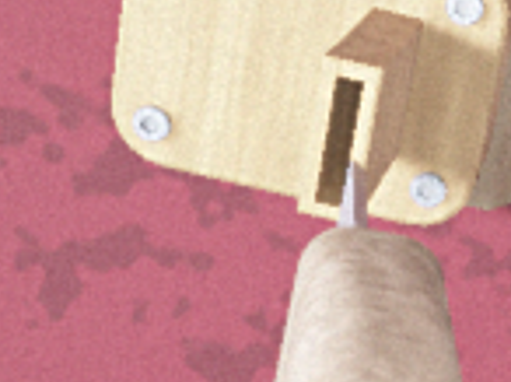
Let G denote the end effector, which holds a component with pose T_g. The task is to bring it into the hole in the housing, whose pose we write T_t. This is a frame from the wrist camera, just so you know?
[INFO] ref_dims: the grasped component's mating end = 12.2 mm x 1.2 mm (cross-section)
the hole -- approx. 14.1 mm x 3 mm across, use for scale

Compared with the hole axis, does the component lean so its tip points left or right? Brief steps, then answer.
Tip at (345, 203)
30 mm back along its center line: (347, 321)
If it were straight, that would be at (272, 311)
The difference has a component of 72.2 px right
At about 12.44 px/mm, that's 72.2 / 12.44 = 5.8 mm
Its tail end leans asin(5.8 / 30) = 11° that way, so its tip points left
=> Left
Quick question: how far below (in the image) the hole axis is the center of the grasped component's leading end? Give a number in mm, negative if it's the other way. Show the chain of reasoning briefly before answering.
Tip at (345, 203), hole at (339, 142)
Gap along the axis ≈ 10.6 mm
Pushed straight in, it lands at (364, 174)
Its miss has a component of 31.9 px down in the image
Scale that way ≈ 9.33 px/mm
Offset = 31.9 / 9.33 = 3.4 mm
=> 3.4
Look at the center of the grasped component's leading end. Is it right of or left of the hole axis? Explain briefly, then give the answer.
Tip at (345, 203), hole at (339, 142)
Gap along the axis ≈ 10.6 mm
Pushed straight in, it lands at (364, 174)
Its miss has a component of 22.6 px right
Scale that way ≈ 9.59 px/mm
Offset = 22.6 / 9.59 = 2.4 mm
=> Right
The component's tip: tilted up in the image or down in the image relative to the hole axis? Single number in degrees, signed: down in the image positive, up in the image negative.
-2
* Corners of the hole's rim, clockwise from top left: (336, 74), (364, 81), (341, 208), (313, 202)
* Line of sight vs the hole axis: 19 degrees
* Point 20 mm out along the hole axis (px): (296, 197)
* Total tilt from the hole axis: 11 degrees
